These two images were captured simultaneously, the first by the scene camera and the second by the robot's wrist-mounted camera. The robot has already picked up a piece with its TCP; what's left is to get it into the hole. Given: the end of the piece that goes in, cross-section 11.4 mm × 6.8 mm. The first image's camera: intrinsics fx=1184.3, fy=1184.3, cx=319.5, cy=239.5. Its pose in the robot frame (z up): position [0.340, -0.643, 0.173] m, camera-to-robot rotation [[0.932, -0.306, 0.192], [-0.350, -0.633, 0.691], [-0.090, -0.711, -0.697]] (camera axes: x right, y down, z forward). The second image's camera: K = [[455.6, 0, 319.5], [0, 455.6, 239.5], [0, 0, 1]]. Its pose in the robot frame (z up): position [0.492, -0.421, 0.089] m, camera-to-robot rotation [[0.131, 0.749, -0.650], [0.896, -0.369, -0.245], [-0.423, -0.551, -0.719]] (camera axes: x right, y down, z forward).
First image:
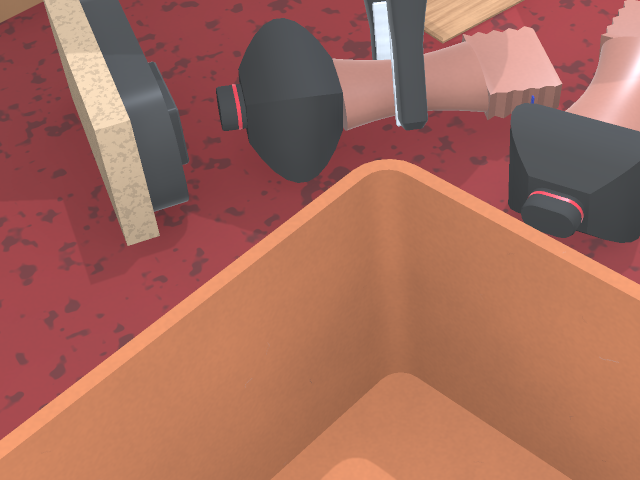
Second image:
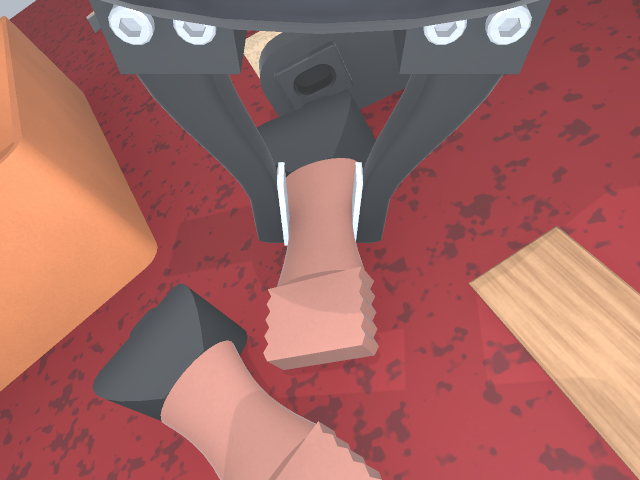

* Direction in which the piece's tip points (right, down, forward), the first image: [-0.98, 0.14, -0.12]
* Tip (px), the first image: (219, 109)
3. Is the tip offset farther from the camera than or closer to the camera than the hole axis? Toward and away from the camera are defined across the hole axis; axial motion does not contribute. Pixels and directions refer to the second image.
Farther
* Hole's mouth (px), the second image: (314, 81)
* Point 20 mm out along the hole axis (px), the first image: (259, 85)
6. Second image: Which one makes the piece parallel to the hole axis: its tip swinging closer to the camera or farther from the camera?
Farther
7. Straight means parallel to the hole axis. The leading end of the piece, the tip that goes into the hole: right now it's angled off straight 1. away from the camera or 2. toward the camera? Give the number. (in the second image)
2
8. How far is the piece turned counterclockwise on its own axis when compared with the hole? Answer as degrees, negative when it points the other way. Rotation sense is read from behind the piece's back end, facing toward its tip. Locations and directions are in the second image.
2
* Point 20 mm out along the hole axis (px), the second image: (323, 120)
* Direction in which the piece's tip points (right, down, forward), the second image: [0.00, -0.84, 0.55]
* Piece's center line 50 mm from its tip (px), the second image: (319, 256)
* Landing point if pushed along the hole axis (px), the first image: (175, 122)
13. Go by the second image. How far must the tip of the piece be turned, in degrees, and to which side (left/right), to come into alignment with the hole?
9 degrees, left
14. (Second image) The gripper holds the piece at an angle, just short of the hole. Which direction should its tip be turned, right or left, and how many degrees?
Left, 9 degrees
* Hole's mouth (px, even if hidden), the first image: (172, 111)
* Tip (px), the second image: (319, 107)
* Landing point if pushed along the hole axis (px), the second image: (315, 88)
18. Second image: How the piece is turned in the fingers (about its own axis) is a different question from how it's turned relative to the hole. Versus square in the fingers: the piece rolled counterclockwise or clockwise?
Counterclockwise
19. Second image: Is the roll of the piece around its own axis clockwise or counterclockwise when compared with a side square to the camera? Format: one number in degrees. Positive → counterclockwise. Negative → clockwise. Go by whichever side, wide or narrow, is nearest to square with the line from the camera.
27
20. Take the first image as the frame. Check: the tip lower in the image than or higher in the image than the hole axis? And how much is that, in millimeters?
Lower, 2 mm
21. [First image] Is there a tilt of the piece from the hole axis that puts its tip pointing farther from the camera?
Yes
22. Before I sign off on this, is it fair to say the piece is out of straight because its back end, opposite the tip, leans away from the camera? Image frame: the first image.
No
